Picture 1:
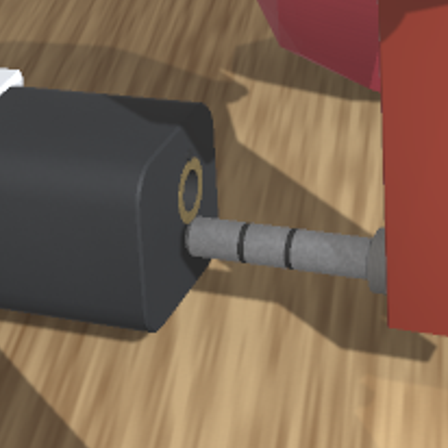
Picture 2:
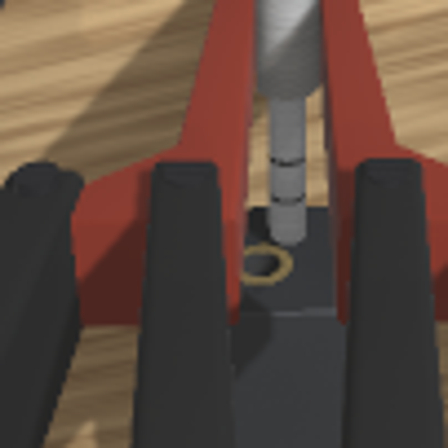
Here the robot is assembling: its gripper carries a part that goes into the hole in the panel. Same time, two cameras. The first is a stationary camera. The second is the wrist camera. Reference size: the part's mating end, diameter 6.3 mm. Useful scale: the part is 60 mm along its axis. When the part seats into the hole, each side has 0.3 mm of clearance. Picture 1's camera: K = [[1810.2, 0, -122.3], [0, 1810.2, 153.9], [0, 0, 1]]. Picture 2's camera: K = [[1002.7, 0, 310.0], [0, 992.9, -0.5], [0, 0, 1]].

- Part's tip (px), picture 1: (190, 235)
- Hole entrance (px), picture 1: (190, 190)
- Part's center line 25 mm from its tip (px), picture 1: (344, 255)
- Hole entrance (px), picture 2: (260, 264)
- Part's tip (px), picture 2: (287, 237)
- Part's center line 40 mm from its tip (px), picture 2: (287, 30)
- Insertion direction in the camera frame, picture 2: [0.01, 0.92, 0.39]
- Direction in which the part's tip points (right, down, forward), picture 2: [-0.01, 0.92, 0.39]
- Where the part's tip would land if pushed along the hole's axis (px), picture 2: (288, 243)
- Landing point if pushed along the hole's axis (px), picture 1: (182, 234)

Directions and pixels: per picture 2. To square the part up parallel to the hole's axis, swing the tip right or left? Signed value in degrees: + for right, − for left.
1

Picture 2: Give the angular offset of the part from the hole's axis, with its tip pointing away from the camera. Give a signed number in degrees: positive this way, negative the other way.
0

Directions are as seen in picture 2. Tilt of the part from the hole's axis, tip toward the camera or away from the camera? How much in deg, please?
0 deg

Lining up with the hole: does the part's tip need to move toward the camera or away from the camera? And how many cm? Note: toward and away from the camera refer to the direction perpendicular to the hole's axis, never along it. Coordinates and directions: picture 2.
Toward, 0.55 cm

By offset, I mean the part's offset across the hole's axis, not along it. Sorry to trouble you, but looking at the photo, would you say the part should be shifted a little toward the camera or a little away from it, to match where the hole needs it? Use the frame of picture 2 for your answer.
toward

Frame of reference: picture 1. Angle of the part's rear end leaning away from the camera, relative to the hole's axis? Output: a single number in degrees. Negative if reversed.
-1
